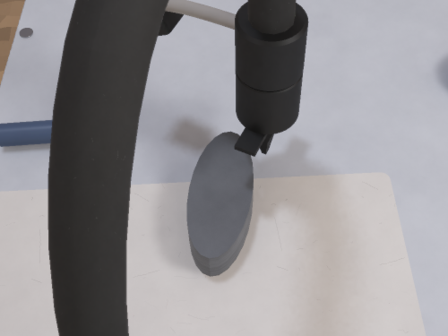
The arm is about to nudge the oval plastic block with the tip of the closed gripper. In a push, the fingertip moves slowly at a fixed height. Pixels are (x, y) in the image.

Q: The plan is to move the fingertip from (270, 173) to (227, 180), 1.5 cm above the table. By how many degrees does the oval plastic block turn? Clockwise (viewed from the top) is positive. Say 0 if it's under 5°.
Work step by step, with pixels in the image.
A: In the image, it goes mostly left.
The center of mass is at (221, 201).
The push's line passes above the center of mass.
Pushing left, above the center of mass, turns it counterclockwise.
Answer: -19
